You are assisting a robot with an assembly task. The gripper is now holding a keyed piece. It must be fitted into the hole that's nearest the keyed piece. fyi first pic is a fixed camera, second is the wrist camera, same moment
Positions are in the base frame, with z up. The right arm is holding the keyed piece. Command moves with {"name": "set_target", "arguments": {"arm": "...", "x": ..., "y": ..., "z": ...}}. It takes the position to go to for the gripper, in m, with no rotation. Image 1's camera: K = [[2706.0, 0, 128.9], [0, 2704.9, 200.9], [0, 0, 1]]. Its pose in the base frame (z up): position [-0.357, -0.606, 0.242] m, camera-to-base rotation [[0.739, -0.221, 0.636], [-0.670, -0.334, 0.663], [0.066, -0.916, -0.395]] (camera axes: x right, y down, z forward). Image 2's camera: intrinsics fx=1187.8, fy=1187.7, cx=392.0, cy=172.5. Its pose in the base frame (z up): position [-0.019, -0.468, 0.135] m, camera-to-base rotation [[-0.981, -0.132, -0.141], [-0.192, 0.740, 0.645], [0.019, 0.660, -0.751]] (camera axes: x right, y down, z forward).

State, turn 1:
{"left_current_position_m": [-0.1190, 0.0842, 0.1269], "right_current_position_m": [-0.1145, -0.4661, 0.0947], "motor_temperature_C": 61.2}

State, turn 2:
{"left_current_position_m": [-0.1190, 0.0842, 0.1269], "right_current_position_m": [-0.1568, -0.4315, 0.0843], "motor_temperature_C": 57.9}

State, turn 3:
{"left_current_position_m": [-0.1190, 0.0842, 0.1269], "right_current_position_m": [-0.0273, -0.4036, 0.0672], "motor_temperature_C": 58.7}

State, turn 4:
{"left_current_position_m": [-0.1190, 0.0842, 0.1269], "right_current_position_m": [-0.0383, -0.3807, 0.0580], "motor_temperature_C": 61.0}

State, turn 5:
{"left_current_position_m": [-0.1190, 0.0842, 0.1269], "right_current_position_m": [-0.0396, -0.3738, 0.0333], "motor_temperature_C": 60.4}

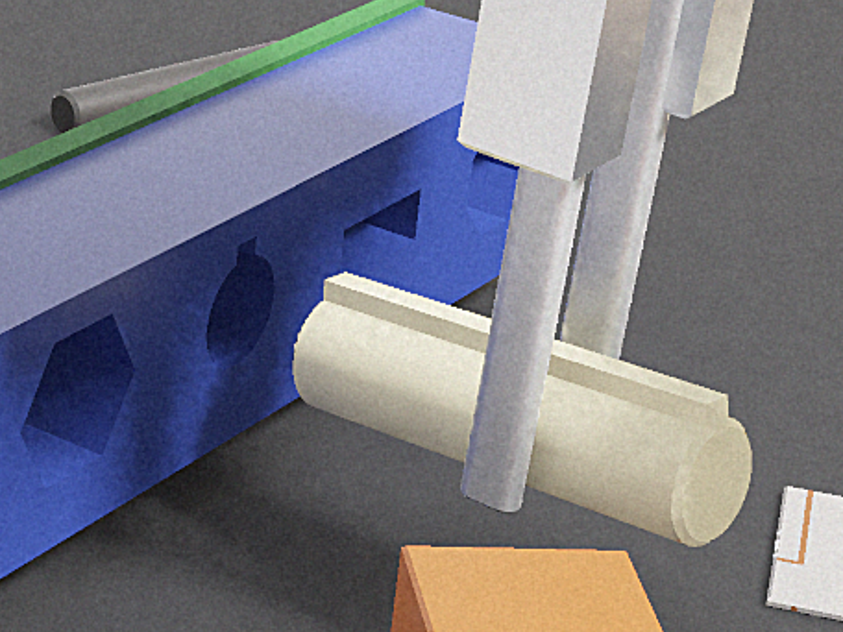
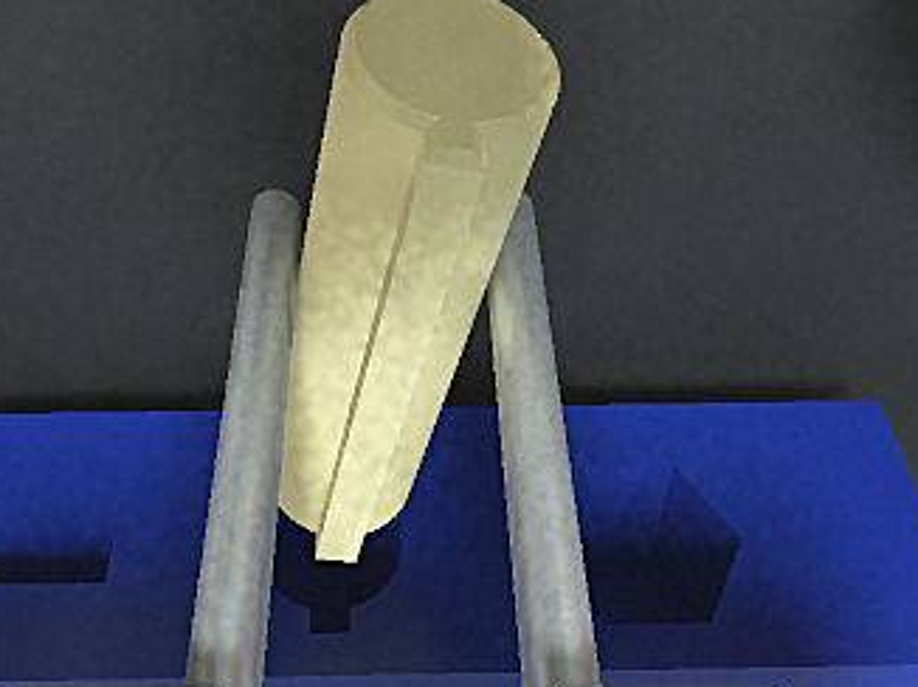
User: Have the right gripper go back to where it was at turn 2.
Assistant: {"name": "set_target", "arguments": {"arm": "right", "x": -0.1568, "y": -0.4315, "z": 0.0843}}
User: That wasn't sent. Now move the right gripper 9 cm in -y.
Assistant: {"name": "set_target", "arguments": {"arm": "right", "x": -0.0396, "y": -0.4638, "z": 0.0333}}
